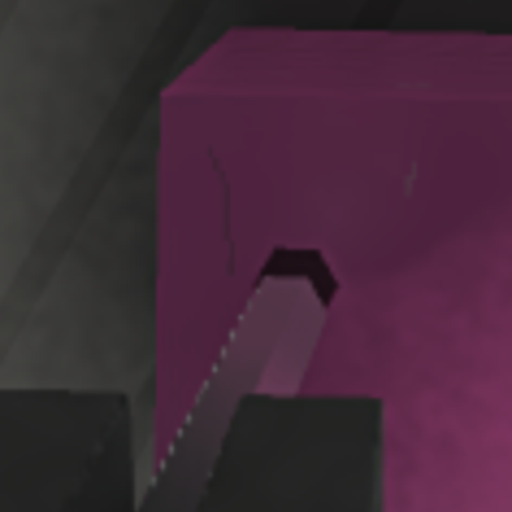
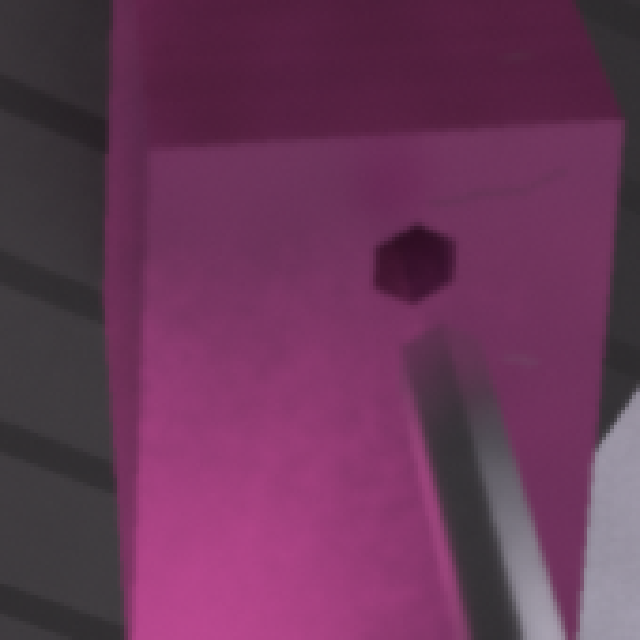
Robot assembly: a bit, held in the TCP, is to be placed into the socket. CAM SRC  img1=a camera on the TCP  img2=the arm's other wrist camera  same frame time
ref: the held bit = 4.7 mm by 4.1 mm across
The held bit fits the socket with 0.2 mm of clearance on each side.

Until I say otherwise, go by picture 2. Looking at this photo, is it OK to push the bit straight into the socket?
Yes. It's lined up and straight, so push it straight in.

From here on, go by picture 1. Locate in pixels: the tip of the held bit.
(285, 312)

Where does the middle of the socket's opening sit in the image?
(295, 286)

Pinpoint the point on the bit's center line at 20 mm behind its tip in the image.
(244, 401)

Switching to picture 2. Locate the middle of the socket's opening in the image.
(414, 264)

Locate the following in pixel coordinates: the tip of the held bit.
(438, 358)

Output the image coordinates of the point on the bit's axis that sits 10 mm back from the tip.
(475, 502)

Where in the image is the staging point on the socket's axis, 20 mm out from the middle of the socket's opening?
(486, 542)

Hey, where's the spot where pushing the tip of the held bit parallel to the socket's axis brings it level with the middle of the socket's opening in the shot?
(415, 267)

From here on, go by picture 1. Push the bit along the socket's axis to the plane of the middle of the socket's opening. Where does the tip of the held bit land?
(298, 286)

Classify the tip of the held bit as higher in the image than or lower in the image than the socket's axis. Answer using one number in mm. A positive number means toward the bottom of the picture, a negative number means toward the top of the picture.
0.0

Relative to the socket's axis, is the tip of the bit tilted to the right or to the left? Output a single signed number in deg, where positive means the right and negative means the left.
0

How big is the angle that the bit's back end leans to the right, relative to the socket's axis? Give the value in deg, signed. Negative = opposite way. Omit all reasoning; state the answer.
0
